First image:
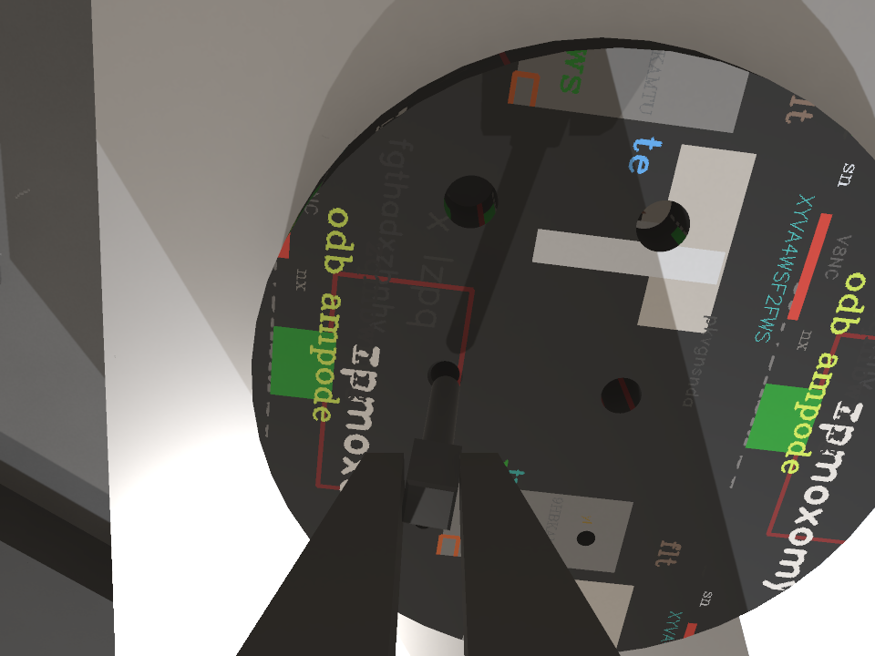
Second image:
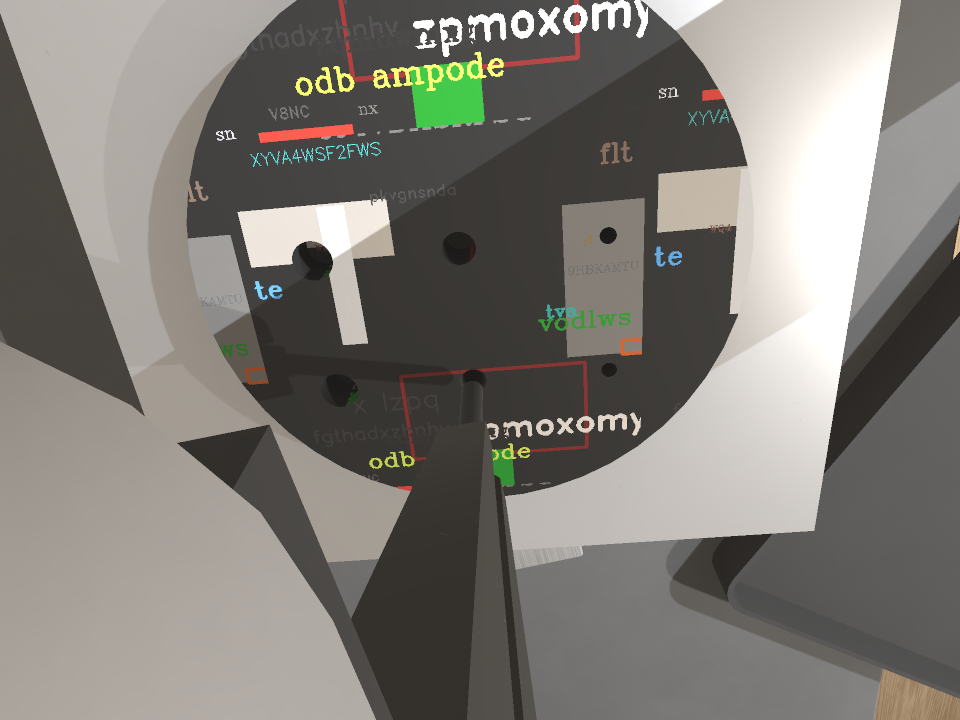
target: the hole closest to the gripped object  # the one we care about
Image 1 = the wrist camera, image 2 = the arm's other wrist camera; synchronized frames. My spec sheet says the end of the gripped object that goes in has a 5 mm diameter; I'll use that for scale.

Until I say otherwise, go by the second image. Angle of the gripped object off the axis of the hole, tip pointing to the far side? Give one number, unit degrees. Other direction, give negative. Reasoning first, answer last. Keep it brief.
If it were straight, the gripped object would be seen about 28° from end-on
It's seen about 32° from end-on
Its rear end leans 32 - 28 = 4° to the far side, so its tip points to the near side
Final answer: -4
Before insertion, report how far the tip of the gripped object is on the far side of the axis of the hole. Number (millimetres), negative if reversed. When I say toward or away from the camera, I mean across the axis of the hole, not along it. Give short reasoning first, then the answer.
The second image: tip at (472, 388), hole at (472, 380)
The first image: tip at (446, 386), hole at (445, 375)
Let g be the gap along the axis, d the offset away from the second image's camera, and s the offset to the right in the second image
s ≈ 0.0 mm
In the second image it looks 1.9 mm out along the axis: 0.46 g + 0.89 d = 1.9
In the first image it looks 2.1 mm out along the axis: 0.46 g - 0.24 d + 0.86 s = 2.1
Solving: g = 4.5 mm, d = -0.2 mm
Final answer: -0.2
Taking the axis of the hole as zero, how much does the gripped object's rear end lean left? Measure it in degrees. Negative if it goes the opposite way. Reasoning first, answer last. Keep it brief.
Tip at (472, 388)
10 mm back along its center line: (471, 412)
If it were straight, that would be at (471, 409)
The difference has a component of 0.2 px left
At about 4.45 px/mm, that's 0.2 / 4.45 = 0.0 mm
Its rear end leans asin(0.0 / 10) = 0° that way
Final answer: 0
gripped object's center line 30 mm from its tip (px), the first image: (432, 477)
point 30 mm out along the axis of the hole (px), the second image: (470, 447)
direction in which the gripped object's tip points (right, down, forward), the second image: [0.02, -0.50, 0.87]
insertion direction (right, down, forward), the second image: [0.01, -0.43, 0.90]
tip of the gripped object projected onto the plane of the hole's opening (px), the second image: (472, 379)
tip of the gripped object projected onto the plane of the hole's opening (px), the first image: (445, 375)
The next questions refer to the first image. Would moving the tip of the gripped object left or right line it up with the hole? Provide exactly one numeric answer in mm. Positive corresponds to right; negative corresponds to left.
-0.1
